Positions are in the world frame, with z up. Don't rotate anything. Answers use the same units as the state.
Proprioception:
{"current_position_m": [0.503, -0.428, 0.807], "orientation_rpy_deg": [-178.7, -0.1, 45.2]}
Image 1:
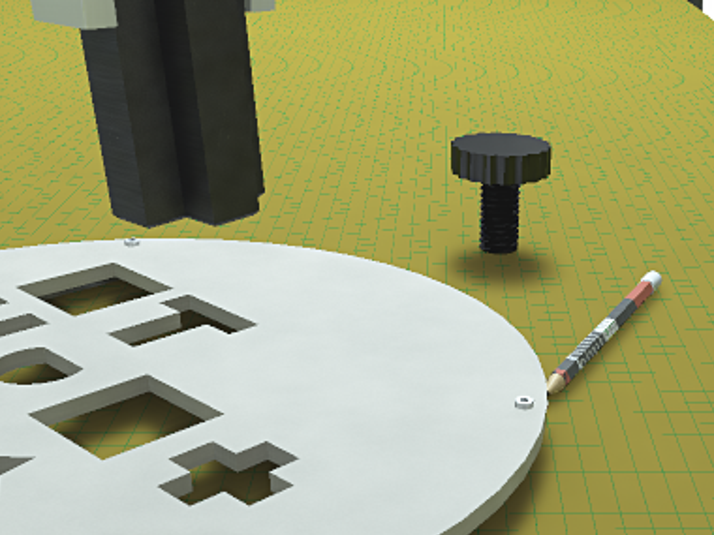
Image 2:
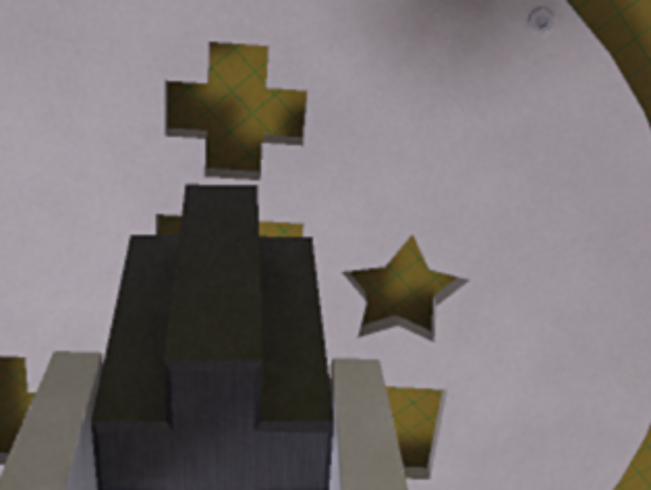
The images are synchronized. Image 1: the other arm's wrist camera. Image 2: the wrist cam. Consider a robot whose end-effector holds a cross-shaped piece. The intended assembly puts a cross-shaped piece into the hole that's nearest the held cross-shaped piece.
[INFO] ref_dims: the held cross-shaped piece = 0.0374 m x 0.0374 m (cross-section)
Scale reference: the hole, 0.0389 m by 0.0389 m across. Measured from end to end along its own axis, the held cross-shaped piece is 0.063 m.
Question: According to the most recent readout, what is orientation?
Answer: [-178.7, -0.1, 45.2]
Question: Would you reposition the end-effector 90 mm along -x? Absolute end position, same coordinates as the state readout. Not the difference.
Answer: [0.413, -0.428, 0.807]
